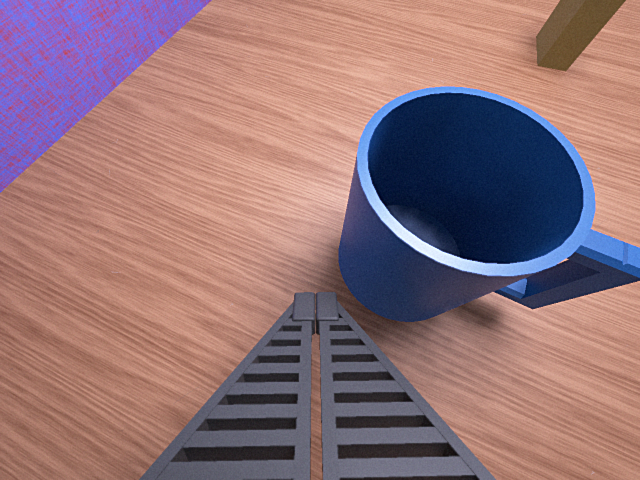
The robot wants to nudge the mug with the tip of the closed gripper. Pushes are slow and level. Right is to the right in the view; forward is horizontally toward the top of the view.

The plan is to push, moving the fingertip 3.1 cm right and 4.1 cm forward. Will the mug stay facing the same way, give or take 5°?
No

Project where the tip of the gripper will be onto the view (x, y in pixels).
[385, 209]

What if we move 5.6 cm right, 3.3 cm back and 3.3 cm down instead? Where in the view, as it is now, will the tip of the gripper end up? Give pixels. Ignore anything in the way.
[438, 388]

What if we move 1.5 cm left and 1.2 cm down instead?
[279, 305]

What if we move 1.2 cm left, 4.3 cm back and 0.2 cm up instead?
[277, 432]

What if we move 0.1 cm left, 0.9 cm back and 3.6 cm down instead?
[313, 335]

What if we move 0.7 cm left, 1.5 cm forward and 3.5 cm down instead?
[303, 286]

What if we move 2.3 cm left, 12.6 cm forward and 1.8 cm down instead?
[280, 108]
